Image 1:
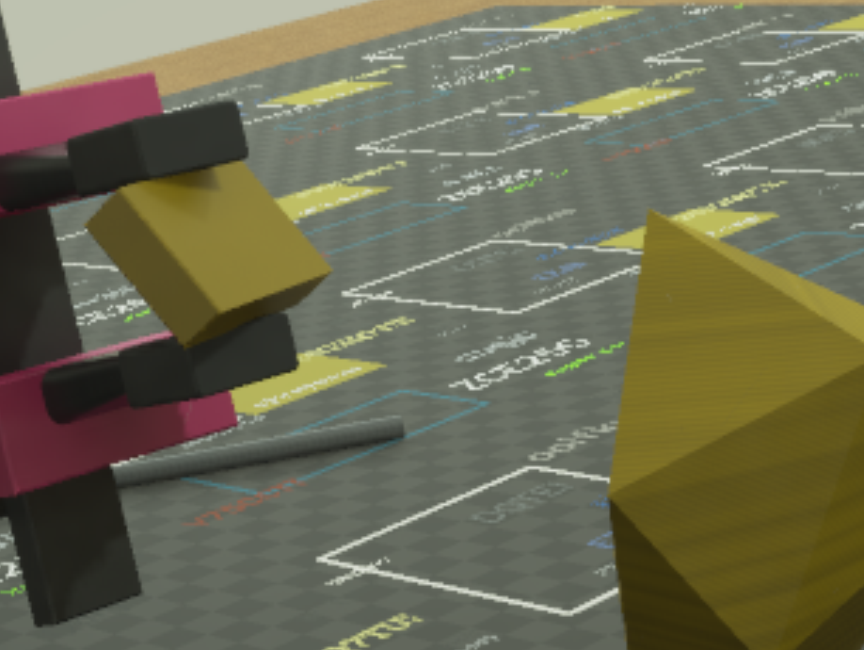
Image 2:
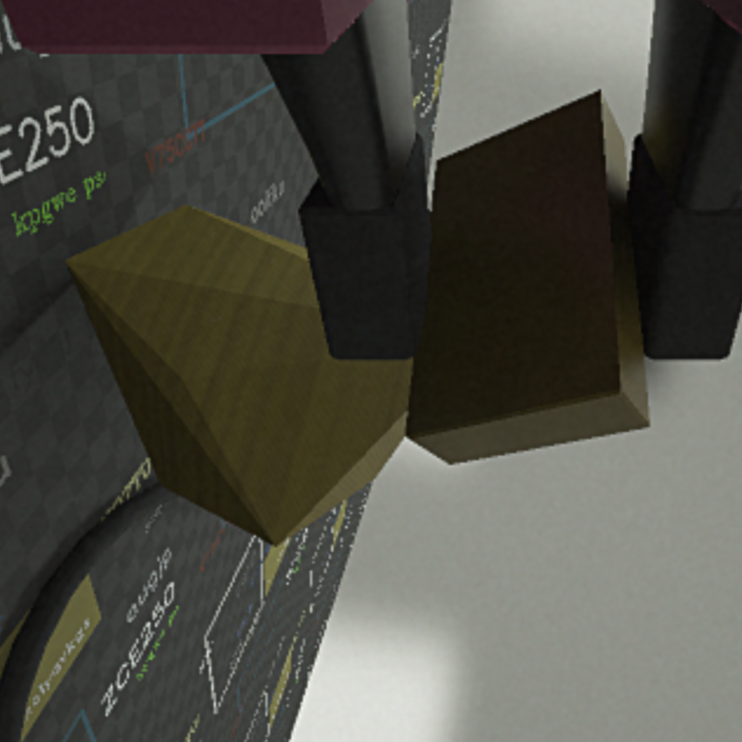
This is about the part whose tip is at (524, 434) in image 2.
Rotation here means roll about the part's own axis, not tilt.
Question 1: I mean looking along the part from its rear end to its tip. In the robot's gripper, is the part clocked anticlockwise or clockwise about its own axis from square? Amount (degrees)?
clockwise, 28.3 degrees
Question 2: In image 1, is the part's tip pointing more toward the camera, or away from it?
toward
